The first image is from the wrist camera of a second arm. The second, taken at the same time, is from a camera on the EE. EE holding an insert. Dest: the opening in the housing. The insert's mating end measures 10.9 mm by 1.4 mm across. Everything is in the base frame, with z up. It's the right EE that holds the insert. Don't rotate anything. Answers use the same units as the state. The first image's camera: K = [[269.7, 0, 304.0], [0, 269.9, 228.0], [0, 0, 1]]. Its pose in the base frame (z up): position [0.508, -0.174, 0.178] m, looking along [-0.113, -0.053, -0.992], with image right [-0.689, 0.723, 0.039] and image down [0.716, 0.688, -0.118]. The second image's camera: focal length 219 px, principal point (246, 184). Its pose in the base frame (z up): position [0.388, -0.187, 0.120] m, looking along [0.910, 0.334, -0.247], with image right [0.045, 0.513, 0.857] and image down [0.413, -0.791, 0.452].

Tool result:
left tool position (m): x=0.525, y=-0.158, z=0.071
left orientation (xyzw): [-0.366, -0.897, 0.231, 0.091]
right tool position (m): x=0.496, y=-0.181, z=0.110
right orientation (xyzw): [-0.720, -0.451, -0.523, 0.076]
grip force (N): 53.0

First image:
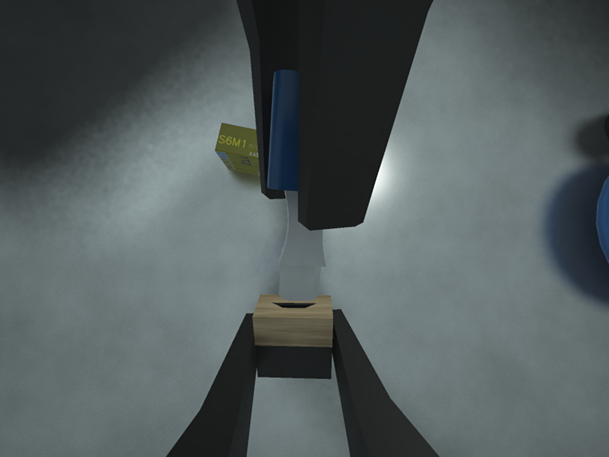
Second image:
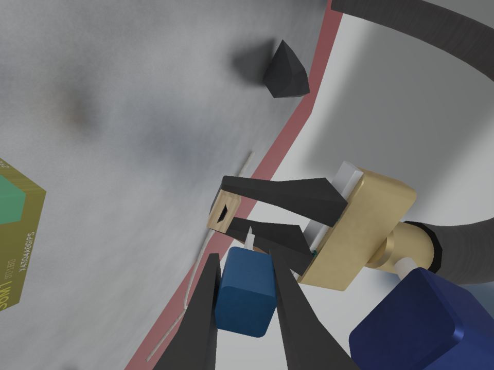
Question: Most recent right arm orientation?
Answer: [-0.720, -0.451, -0.523, 0.076]
